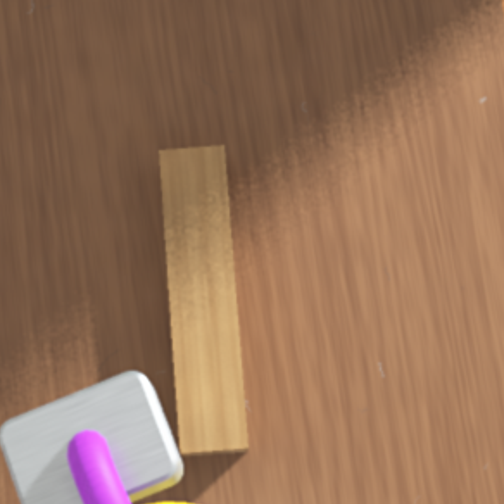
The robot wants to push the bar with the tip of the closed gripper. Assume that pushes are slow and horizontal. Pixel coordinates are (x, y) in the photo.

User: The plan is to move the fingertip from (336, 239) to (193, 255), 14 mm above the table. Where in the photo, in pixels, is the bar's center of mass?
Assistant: (203, 299)

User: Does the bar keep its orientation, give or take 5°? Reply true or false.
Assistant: false
